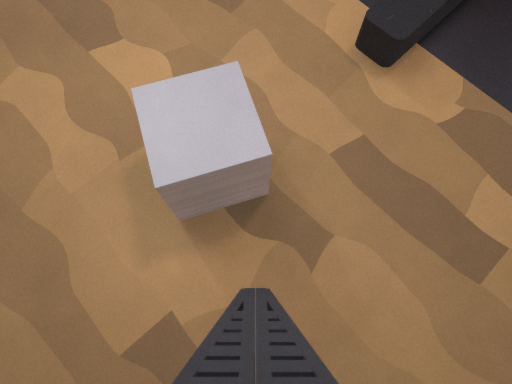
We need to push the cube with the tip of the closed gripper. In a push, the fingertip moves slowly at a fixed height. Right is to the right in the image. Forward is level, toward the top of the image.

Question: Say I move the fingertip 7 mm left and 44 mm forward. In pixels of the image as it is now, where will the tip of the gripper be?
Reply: (236, 162)

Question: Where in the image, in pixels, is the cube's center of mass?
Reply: (206, 146)

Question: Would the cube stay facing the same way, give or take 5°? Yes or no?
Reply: No

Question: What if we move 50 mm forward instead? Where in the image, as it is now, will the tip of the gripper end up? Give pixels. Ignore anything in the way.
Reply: (255, 144)

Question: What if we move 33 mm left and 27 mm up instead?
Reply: (109, 287)
